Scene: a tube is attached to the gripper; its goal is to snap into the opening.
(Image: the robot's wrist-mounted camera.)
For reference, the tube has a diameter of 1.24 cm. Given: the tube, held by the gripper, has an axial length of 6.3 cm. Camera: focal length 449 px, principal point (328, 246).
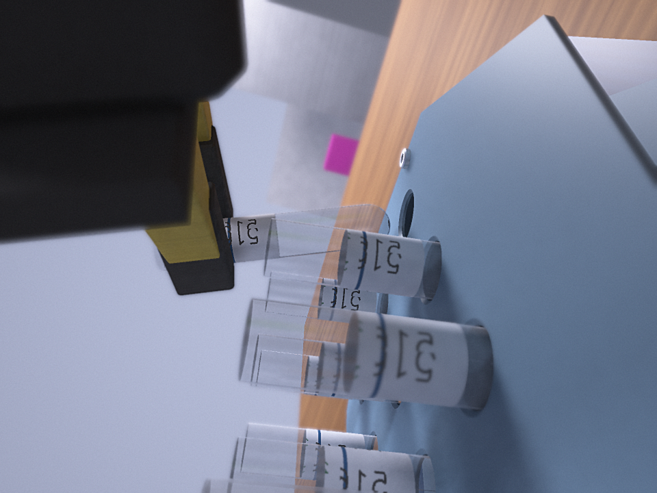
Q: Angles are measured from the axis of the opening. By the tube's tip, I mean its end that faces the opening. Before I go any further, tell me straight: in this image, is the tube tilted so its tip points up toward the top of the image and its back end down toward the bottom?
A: Yes

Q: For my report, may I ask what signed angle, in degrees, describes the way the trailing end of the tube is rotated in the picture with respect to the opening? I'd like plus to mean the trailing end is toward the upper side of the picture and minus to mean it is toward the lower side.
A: -14°

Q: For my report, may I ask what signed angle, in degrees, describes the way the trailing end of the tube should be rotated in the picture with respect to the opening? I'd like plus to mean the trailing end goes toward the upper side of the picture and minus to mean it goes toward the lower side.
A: +14°

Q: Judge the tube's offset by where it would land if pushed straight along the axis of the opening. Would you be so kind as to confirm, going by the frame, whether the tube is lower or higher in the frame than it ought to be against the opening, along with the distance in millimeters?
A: Lower, 3 mm

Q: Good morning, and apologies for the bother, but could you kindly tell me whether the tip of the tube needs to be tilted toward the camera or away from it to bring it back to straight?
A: Toward

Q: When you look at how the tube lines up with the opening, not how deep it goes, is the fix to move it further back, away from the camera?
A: No
